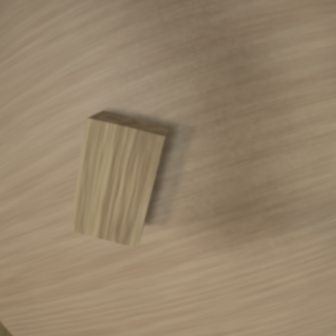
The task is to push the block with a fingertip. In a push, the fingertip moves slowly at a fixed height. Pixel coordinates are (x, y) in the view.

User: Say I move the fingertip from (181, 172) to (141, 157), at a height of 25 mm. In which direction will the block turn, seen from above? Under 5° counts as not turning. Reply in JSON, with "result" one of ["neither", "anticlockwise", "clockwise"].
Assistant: {"result": "anticlockwise"}

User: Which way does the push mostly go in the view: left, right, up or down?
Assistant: left
